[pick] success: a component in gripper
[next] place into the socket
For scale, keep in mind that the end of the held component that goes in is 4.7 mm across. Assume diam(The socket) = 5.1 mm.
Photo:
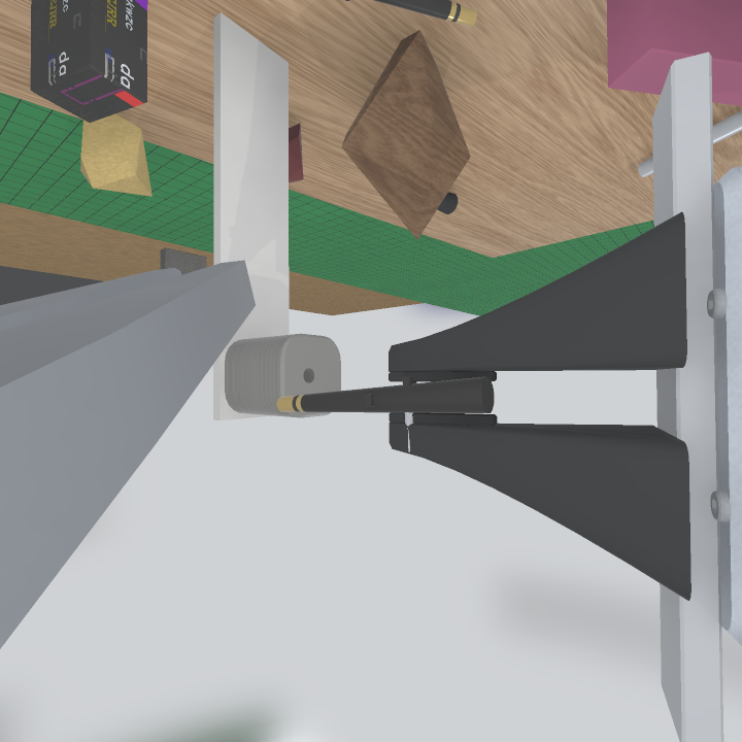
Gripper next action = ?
Swing the component's back end 3.7° down in the image and 3.9° toward the camera, pivoting on its tip. Move the component 0.0092 m up in the image and 0.0161 m away from the camera. Then slide it straight in.
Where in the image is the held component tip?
(282, 404)
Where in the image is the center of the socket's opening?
(309, 375)
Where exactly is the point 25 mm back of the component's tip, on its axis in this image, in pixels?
(349, 401)
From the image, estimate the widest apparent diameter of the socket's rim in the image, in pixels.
15 px
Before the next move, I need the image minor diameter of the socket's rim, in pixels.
11 px
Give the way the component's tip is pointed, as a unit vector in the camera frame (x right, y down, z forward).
[-0.83, 0.07, 0.56]
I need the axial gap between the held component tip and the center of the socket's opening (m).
0.0058 m
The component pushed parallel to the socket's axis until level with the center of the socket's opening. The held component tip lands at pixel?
(270, 403)
